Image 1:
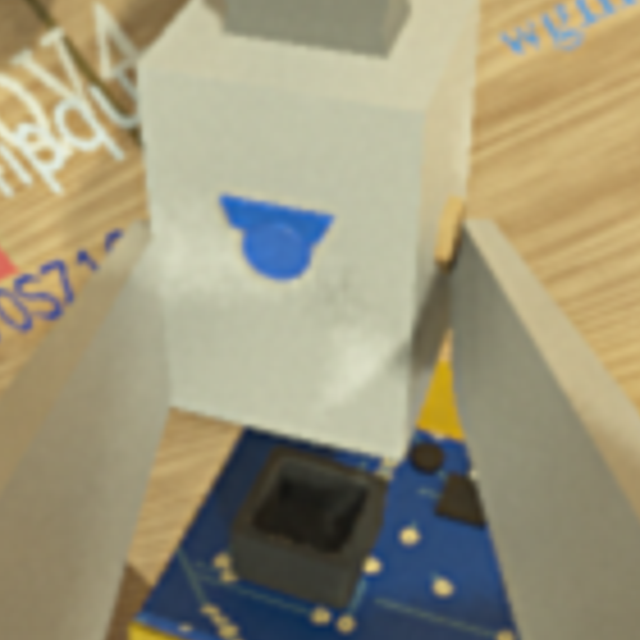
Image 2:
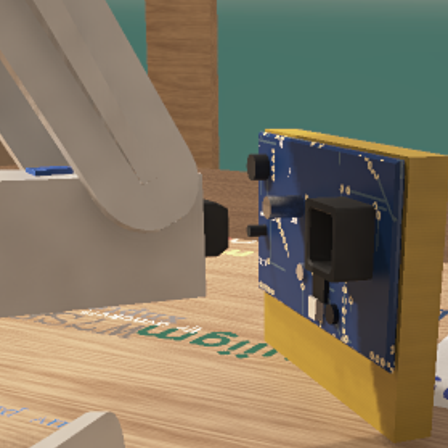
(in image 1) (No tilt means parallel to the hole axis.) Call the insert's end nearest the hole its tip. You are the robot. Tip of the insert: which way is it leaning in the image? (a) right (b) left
a
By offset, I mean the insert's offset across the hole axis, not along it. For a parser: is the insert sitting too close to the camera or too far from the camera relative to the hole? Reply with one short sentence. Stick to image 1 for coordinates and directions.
It is too close to the camera.
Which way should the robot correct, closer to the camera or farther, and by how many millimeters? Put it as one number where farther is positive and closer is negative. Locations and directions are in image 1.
+3.9 mm
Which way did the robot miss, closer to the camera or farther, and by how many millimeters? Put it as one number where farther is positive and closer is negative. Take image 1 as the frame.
-3.9 mm
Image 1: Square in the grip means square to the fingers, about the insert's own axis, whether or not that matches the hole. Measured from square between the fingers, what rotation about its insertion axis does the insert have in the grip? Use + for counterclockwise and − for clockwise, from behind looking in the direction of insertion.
-18°
